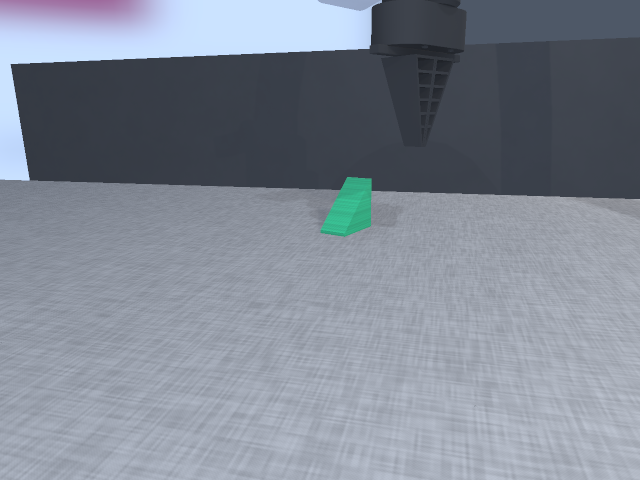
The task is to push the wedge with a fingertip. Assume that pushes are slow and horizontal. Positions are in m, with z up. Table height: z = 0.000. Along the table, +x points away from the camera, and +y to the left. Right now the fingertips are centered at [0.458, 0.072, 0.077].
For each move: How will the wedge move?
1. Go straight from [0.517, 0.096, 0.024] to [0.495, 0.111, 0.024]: It slides, and turns clockwise by about 15° (seen from above).
